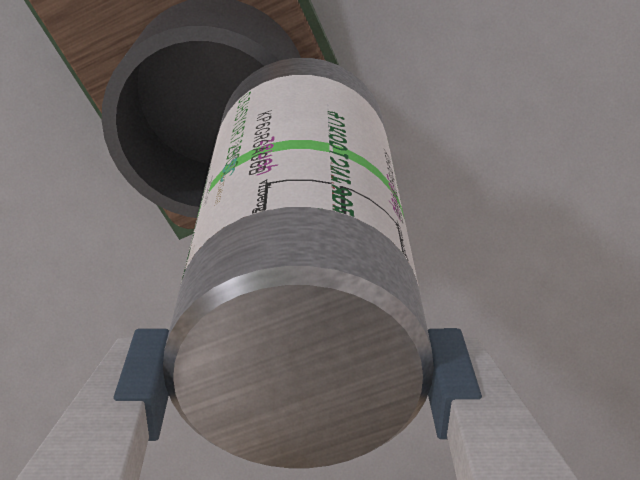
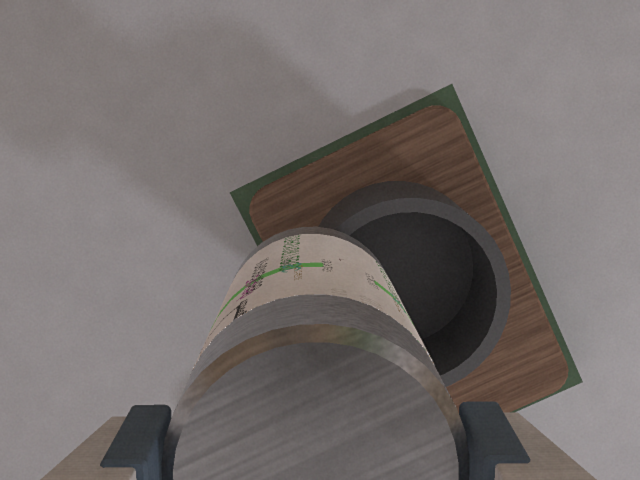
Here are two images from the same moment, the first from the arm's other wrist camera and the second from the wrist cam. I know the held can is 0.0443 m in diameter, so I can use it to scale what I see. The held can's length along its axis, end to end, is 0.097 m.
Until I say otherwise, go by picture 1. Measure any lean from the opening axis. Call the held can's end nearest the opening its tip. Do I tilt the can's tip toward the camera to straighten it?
No.
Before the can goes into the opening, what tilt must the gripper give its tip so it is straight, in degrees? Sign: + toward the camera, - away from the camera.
-3°
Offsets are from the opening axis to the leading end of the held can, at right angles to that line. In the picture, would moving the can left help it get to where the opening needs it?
Yes
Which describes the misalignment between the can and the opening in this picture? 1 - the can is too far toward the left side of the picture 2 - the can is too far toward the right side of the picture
2
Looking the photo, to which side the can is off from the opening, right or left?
Right
